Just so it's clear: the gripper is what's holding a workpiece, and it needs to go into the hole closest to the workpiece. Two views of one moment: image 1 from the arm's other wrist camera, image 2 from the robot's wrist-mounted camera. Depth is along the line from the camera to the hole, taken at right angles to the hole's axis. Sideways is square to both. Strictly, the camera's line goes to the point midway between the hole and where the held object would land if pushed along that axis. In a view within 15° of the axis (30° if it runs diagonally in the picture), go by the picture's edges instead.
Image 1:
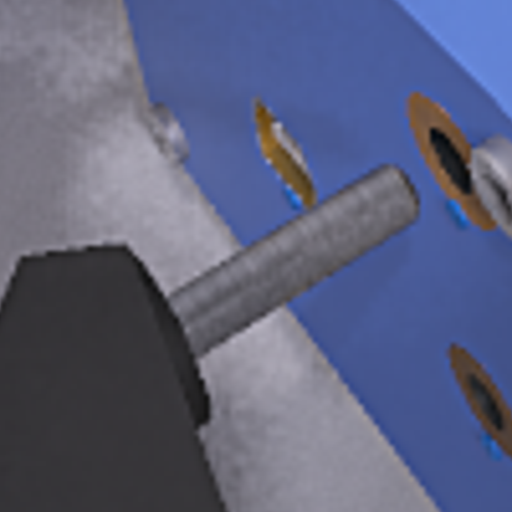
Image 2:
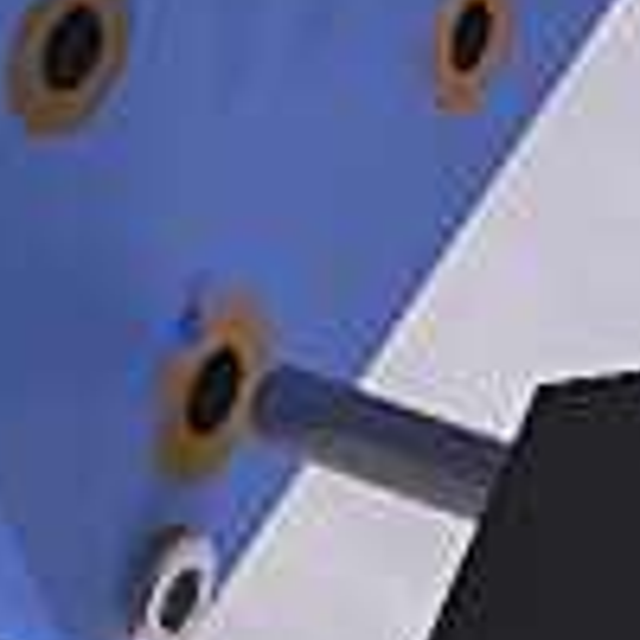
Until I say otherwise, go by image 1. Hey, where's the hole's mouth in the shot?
(451, 160)
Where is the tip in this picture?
(407, 187)
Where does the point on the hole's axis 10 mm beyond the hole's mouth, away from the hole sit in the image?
(327, 242)
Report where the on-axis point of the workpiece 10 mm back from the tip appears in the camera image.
(278, 267)
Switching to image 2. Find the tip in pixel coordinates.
(265, 401)
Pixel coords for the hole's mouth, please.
(214, 391)
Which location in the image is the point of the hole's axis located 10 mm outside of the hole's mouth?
(362, 450)
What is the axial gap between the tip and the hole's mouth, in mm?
3.4 mm
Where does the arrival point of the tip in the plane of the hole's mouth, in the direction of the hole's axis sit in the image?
(216, 381)
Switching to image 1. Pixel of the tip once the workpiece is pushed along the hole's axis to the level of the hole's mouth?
(448, 160)
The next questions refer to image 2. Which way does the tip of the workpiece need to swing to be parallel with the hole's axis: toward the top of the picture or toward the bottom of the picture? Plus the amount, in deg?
Up, 1.5°
